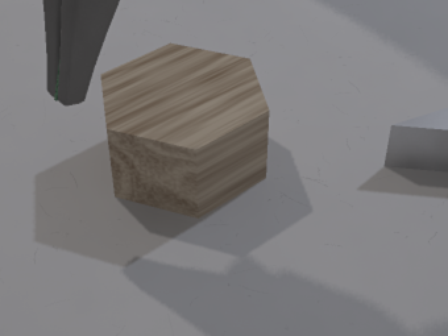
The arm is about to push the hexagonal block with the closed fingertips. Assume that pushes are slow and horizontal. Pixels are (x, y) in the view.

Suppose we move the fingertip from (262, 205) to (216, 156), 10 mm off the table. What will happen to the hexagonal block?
It slides, and turns counterclockwise by about 20° (seen from above).
